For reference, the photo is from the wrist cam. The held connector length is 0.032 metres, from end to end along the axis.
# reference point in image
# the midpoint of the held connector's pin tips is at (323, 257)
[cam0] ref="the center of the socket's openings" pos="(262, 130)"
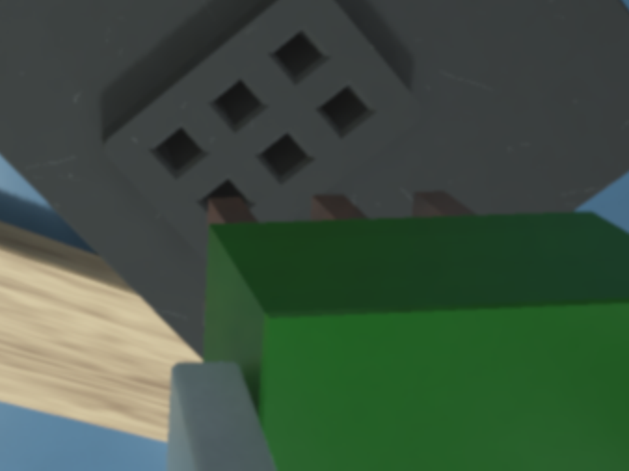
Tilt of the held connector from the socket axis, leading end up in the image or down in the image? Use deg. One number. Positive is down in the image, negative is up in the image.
3.6
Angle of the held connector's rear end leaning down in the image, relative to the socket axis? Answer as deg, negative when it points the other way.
-3.6
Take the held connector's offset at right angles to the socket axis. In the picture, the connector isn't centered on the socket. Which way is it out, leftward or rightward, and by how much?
Leftward, 2 mm
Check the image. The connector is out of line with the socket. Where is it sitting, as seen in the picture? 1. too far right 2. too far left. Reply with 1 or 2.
2
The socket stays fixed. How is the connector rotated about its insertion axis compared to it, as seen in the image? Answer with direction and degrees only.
clockwise 41.9 degrees
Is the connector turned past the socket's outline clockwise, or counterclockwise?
clockwise
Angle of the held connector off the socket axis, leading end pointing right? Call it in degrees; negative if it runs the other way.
-4.1
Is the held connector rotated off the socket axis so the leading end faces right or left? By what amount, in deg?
Left, 4.1 degrees
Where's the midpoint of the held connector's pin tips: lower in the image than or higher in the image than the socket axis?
Lower
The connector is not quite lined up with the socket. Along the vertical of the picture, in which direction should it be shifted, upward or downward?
Upward
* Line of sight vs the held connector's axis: 35.1 degrees
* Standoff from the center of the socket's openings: 36 mm
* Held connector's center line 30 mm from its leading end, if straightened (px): (447, 457)
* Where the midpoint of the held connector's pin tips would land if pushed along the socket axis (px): (246, 134)
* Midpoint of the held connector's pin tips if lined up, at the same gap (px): (345, 252)
